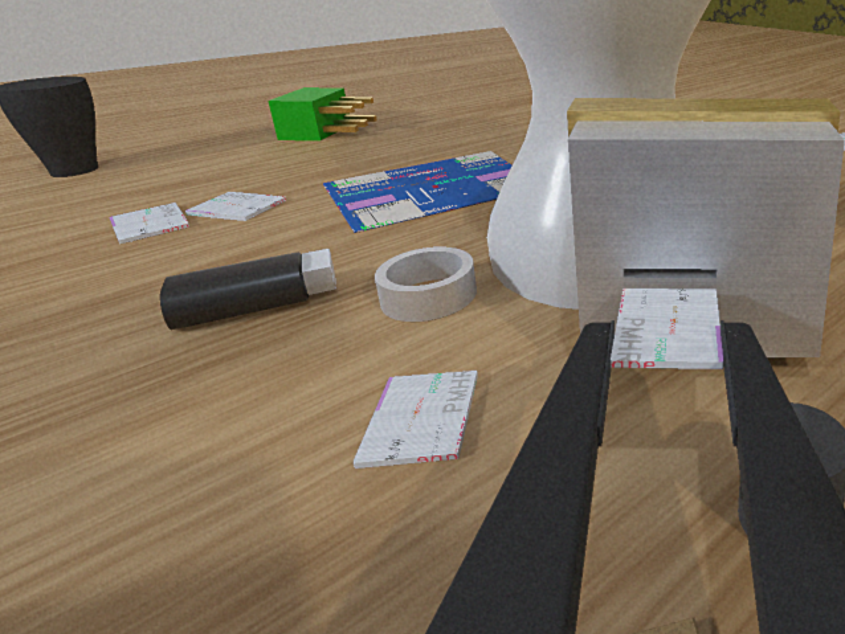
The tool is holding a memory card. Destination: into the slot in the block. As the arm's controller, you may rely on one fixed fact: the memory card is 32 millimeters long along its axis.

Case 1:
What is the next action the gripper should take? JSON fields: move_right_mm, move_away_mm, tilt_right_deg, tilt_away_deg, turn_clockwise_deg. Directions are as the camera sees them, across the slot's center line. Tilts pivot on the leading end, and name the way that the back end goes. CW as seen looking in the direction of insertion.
{"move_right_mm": 0.0, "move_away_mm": -3.9, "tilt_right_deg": 1, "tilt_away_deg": 2, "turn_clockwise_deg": 0}

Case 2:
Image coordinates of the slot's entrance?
(669, 273)

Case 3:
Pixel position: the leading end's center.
(669, 292)

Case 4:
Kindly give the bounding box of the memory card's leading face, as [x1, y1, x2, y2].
[623, 288, 715, 296]

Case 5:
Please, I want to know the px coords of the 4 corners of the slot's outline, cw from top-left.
(622, 268), (716, 269), (716, 278), (623, 277)

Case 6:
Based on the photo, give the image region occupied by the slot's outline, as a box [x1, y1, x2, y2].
[622, 268, 716, 278]

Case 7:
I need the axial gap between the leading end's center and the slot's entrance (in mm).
3.0

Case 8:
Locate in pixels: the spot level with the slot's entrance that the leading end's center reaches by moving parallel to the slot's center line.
(669, 286)

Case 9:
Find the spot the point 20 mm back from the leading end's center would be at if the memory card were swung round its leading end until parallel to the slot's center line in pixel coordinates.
(668, 336)

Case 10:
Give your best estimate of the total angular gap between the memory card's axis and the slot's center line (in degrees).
2.2
